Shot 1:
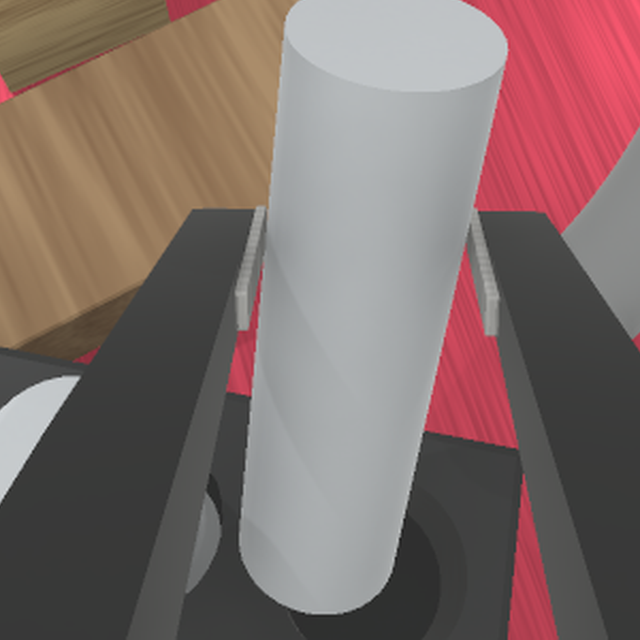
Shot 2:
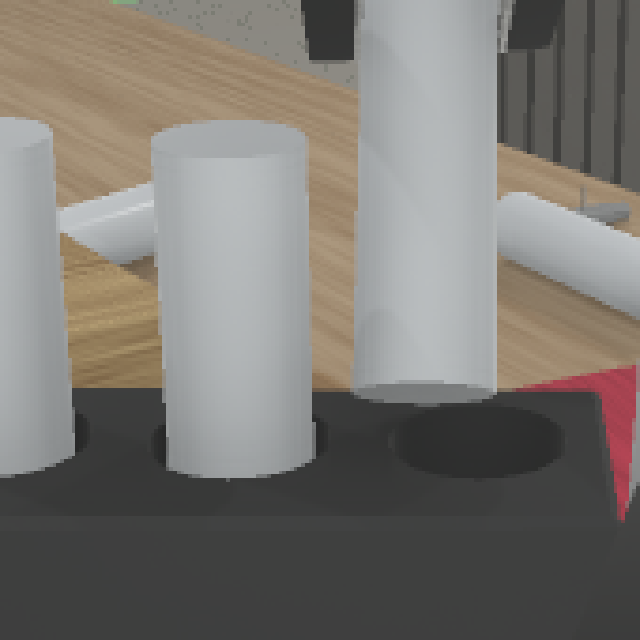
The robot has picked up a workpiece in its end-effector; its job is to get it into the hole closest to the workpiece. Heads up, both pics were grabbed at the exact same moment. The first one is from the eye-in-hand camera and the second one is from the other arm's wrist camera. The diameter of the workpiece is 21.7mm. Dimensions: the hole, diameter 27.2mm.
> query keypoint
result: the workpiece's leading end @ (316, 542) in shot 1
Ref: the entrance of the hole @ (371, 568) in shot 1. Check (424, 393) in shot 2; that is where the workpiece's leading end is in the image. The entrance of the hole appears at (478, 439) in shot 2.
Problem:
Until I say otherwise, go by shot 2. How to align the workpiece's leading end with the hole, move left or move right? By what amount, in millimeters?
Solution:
8.3 mm right

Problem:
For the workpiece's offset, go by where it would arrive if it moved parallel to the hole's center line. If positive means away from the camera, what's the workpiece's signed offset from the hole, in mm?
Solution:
+1.5 mm

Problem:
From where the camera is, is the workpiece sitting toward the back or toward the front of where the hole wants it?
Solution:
back

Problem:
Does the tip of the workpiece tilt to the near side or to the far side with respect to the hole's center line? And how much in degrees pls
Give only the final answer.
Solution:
32° to the near side

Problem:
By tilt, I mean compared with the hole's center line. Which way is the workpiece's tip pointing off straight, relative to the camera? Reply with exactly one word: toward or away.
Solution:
toward
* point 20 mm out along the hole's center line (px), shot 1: (380, 560)
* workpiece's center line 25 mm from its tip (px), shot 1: (335, 420)
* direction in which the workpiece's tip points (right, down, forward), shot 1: [-0.05, 0.83, 0.56]
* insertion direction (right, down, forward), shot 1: [0.06, 0.42, 0.91]
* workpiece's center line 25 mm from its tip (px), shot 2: (426, 233)
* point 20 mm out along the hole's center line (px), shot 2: (479, 317)
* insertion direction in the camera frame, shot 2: [-0.03, 0.95, 0.32]
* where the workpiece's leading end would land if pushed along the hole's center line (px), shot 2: (424, 435)
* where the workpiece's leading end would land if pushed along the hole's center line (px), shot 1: (316, 545)

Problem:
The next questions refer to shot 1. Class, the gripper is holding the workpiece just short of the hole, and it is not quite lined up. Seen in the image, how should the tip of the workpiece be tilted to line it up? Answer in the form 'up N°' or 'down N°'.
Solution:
up 31°

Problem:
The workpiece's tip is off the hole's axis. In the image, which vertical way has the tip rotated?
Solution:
Down
